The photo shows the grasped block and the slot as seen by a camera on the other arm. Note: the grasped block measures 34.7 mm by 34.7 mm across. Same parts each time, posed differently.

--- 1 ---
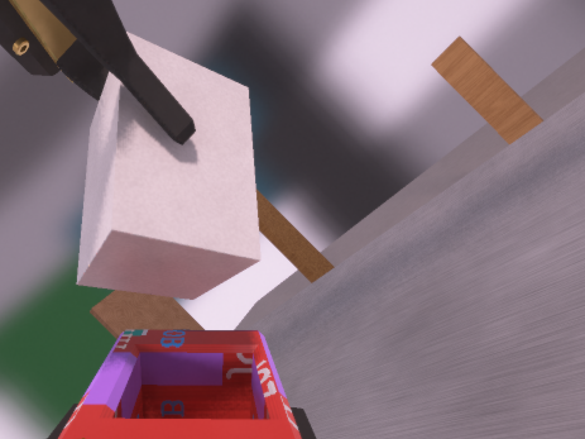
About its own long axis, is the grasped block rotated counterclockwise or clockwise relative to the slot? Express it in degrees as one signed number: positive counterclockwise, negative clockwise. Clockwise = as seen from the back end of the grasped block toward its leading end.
29.4
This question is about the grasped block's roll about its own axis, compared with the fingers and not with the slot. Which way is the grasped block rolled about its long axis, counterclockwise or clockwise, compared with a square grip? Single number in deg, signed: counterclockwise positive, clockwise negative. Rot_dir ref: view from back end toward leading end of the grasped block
19.1
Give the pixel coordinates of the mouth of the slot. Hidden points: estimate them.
[194, 374]

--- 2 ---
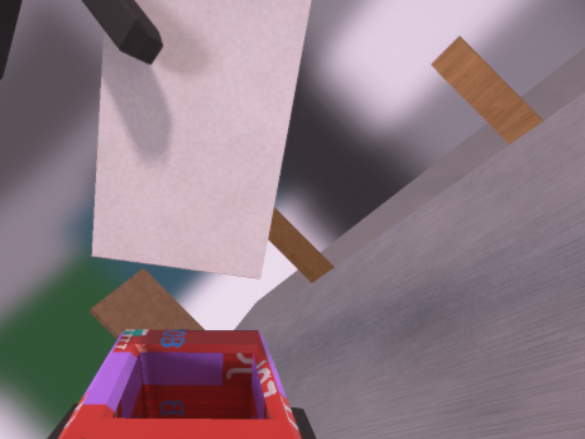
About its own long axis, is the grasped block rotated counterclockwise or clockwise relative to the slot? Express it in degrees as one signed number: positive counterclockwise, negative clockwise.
-0.1
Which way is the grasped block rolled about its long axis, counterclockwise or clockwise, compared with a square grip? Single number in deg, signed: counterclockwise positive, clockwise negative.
29.0
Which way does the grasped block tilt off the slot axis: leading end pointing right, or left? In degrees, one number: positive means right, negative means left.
-7.6
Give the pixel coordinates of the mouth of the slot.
[194, 374]

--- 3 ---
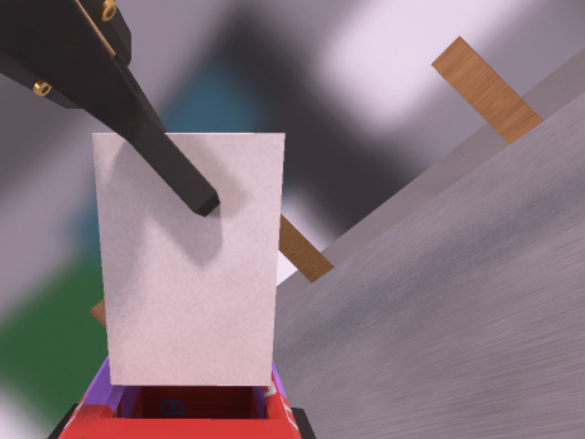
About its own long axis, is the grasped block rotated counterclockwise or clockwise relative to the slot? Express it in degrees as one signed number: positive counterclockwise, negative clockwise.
0.0
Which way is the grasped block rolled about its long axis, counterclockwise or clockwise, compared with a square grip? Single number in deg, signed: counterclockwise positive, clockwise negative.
0.0
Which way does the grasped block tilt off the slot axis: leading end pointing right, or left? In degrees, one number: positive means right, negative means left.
0.0
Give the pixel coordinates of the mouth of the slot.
[194, 374]

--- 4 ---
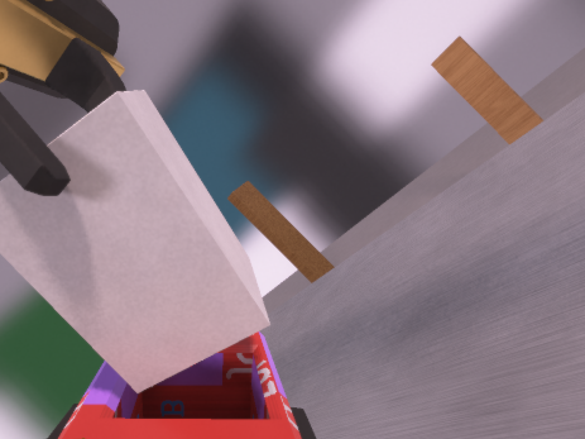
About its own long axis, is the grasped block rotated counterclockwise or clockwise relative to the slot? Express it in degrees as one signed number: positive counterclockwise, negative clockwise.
-1.9
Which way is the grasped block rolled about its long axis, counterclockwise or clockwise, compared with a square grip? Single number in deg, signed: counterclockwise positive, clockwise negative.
8.2
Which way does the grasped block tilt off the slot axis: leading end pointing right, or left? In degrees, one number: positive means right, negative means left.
32.7
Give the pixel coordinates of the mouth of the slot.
[194, 374]

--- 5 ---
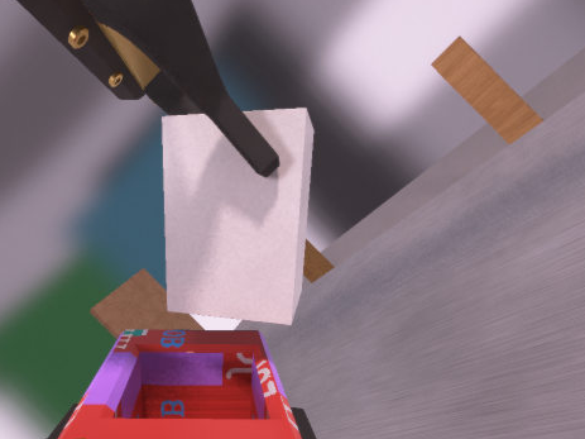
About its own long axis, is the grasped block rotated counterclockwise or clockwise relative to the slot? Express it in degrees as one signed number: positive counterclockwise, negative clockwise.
-17.6
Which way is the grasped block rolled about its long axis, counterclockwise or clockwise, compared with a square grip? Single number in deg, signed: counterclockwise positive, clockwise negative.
-17.6
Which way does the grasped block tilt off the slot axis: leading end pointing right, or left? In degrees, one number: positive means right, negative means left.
0.0
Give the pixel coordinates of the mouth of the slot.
[194, 374]

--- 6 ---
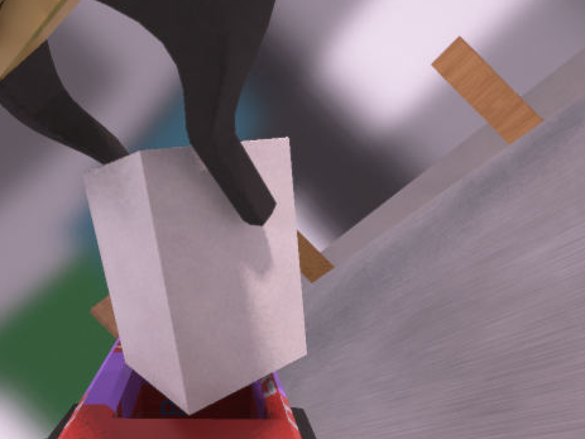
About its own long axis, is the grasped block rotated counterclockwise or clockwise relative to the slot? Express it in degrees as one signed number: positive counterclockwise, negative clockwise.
34.2
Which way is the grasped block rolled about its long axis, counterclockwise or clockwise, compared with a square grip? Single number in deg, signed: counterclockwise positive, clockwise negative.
-2.9
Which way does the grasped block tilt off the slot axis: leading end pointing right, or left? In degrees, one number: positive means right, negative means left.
8.7
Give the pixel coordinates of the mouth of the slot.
[194, 374]

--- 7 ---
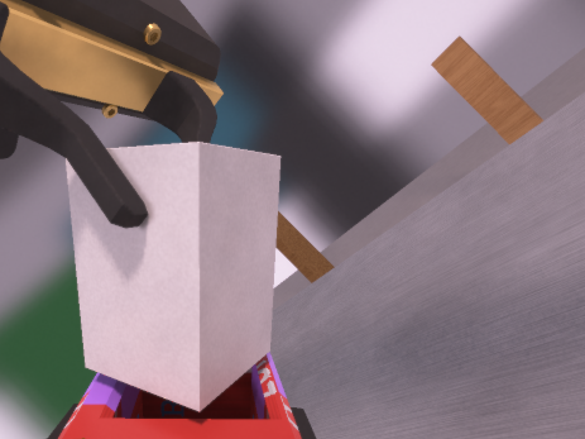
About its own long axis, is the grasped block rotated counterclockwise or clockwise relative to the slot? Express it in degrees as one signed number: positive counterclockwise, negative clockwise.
-32.8
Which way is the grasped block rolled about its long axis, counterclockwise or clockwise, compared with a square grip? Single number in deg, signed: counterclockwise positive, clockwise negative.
0.0
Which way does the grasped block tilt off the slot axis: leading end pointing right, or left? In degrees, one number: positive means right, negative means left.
0.0
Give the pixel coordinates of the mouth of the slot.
[194, 374]

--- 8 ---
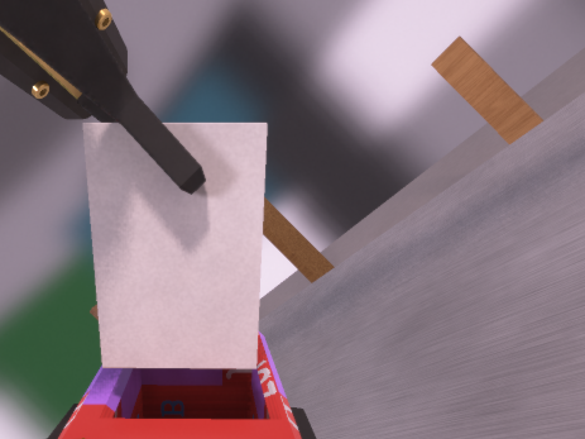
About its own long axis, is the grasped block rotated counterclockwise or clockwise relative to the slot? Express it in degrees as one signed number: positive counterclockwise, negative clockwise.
0.0
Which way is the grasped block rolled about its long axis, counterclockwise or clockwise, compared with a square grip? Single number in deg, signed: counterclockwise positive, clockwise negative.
0.0
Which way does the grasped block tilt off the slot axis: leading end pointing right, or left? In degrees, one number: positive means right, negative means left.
0.0
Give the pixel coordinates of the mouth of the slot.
[194, 374]
